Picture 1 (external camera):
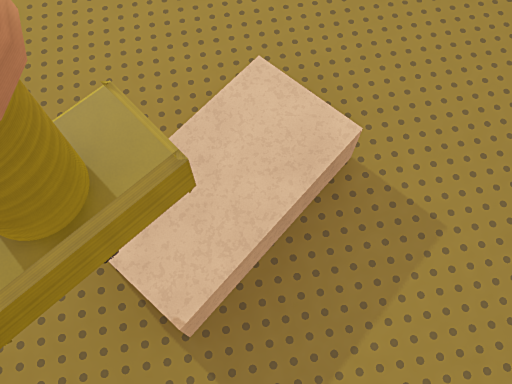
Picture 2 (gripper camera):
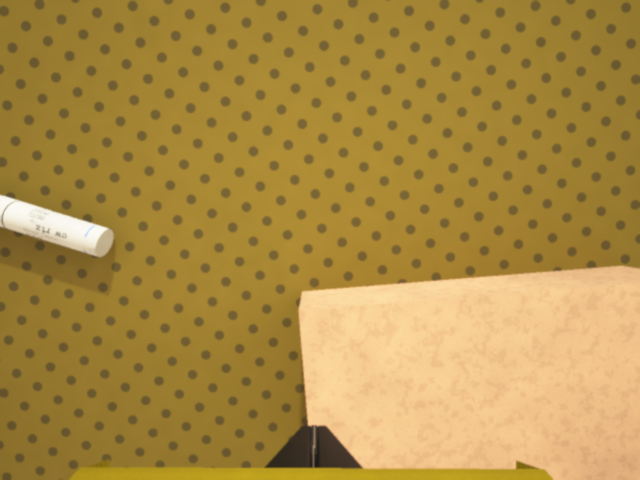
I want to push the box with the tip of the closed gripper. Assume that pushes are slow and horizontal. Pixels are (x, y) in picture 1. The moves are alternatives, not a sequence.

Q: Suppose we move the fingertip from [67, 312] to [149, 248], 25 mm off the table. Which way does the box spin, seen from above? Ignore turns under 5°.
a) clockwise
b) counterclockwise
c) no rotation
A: c

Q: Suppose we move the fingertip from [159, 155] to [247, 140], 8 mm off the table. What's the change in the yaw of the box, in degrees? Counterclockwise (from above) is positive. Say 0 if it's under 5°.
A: -19

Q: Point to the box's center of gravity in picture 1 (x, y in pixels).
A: [226, 188]

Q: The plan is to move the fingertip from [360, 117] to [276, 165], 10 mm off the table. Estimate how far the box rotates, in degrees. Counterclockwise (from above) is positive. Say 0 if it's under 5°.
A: 0
